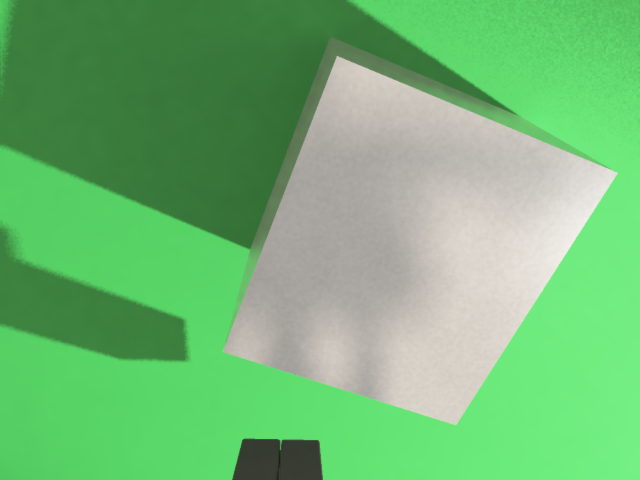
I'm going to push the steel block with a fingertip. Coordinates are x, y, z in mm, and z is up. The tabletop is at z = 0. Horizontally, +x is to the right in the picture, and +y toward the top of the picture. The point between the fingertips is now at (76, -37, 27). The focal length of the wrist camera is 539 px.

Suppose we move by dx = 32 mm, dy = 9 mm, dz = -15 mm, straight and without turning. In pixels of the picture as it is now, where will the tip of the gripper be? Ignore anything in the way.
(412, 386)

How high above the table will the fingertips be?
12 mm

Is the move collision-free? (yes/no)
yes

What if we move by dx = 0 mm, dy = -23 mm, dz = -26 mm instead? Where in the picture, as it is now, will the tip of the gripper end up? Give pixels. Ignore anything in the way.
(288, 447)

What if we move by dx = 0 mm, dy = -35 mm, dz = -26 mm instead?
(289, 477)
